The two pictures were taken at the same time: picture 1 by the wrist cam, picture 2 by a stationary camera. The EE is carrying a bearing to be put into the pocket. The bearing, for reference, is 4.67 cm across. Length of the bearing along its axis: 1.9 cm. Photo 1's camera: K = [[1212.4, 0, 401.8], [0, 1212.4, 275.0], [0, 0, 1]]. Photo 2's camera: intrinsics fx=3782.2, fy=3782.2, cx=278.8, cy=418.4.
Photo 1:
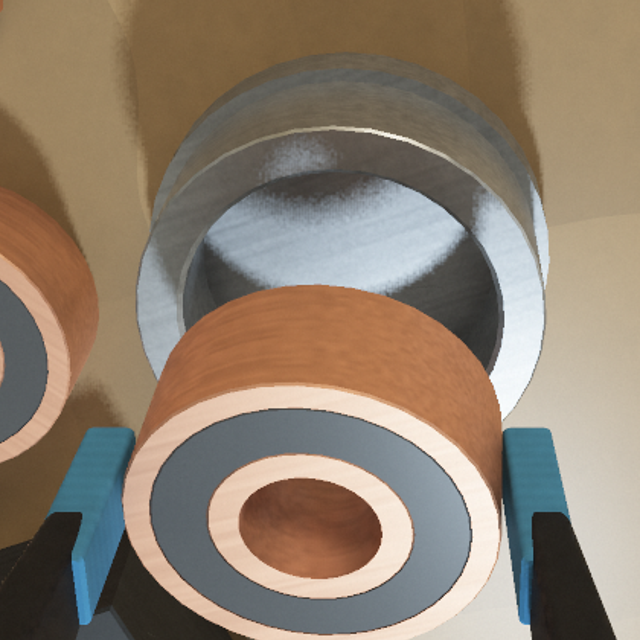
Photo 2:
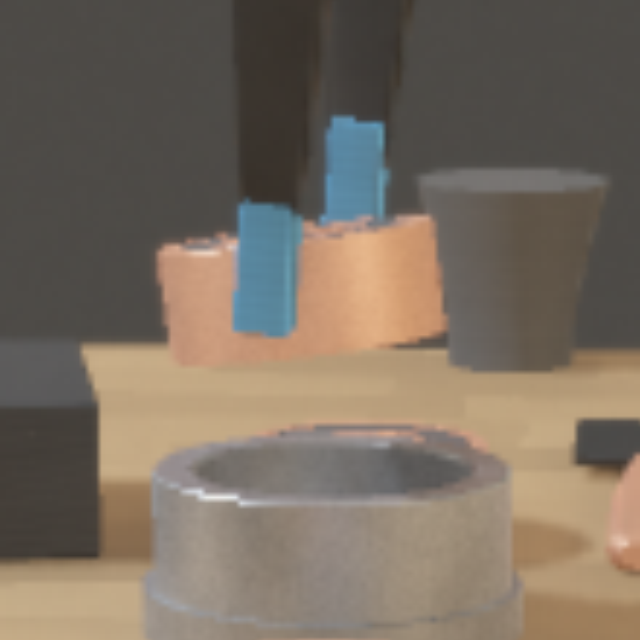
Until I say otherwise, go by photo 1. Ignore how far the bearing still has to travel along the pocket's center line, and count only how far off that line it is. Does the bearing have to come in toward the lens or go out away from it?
in
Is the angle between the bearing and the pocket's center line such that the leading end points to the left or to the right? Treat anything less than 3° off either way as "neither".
neither
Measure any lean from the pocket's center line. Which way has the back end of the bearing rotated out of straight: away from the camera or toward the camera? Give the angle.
Away from the camera, 8°
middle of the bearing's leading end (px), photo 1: (328, 425)
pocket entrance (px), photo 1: (340, 321)
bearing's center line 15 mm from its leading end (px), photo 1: (314, 506)
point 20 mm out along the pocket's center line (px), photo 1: (329, 394)
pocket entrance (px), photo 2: (332, 467)
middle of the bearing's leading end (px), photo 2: (308, 344)
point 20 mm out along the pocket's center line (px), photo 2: (332, 351)
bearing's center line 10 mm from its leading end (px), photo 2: (301, 286)
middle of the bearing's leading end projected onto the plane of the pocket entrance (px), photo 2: (308, 465)
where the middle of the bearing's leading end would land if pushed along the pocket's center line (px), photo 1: (339, 346)
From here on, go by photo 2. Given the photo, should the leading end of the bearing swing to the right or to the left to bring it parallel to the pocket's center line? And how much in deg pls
left, 7°
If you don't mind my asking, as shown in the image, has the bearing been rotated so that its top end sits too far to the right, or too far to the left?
Its top end sits 7° too far to the left.
